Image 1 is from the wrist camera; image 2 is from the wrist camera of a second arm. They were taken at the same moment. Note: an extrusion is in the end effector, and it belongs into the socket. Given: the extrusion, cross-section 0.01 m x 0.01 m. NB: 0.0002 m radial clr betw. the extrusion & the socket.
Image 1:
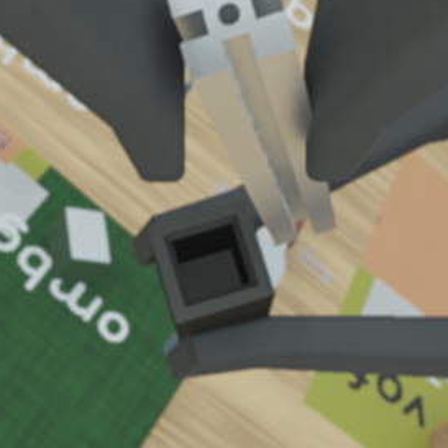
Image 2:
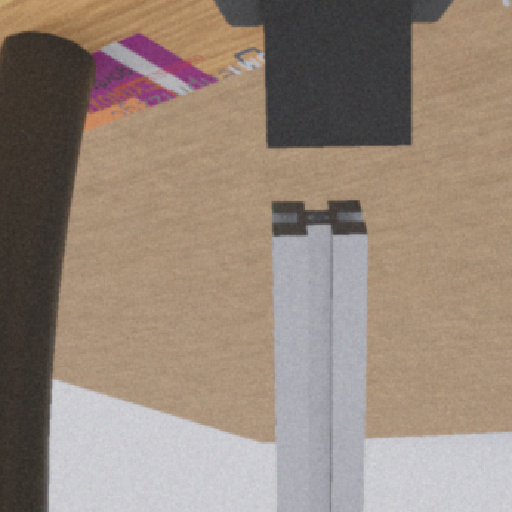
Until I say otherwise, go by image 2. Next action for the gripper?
Swing the extrusion's tail end 9 degrees to the near side, pivoting on its tip. Twist it 2 degrees counterclockwise, as seen from its tail end. Move the extrusion 2 mm right and 15 mm to the far side. Then slide it straight in.
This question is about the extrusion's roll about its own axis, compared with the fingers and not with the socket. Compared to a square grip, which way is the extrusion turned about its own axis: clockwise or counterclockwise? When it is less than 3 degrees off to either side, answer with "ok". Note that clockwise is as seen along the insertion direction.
counterclockwise
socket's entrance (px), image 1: (211, 260)
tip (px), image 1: (298, 207)
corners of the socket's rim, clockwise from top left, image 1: (171, 239), (232, 221), (251, 281), (189, 299)
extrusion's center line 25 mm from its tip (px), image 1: (282, 164)
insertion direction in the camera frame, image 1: [0.00, 0.15, 0.99]
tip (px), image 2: (317, 217)
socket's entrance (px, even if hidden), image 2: (337, 136)
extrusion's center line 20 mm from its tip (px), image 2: (318, 377)
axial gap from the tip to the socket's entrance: 7 mm
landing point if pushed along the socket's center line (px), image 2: (316, 157)
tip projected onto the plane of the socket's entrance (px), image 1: (295, 217)
